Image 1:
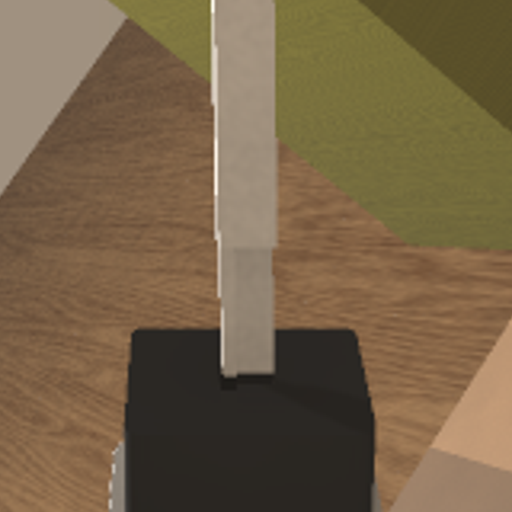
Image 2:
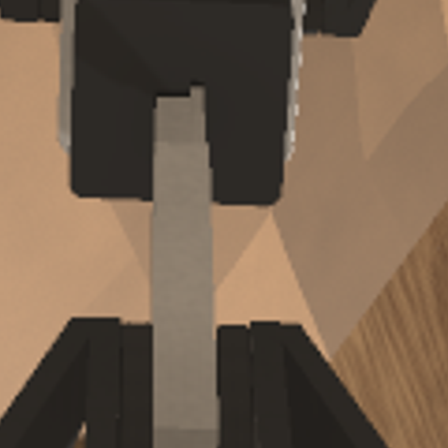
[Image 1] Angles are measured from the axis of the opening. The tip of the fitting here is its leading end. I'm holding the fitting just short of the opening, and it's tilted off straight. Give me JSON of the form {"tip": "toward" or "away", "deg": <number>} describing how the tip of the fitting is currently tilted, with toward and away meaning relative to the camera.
{"tip": "toward", "deg": 15}
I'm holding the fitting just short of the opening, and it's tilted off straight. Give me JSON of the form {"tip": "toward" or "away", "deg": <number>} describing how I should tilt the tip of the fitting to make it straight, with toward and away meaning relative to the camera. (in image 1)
{"tip": "away", "deg": 15}
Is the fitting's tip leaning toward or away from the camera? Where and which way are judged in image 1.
It's leaning toward the camera.
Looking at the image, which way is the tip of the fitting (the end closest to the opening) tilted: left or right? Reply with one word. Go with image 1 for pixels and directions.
right
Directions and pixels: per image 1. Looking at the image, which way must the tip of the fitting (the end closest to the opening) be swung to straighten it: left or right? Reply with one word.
left
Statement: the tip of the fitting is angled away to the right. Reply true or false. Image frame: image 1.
true
